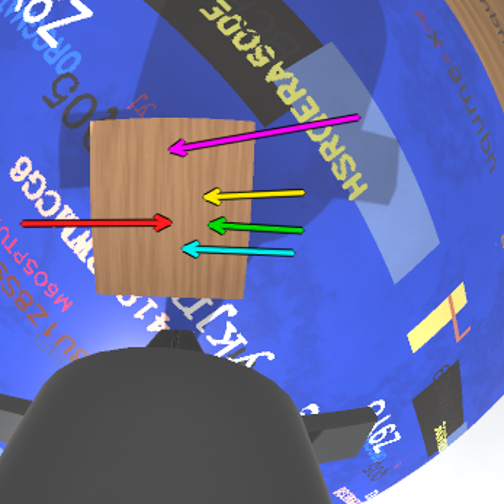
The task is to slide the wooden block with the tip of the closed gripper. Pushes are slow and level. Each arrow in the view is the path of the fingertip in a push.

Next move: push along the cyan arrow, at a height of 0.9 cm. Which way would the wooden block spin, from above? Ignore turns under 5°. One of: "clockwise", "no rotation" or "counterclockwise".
clockwise
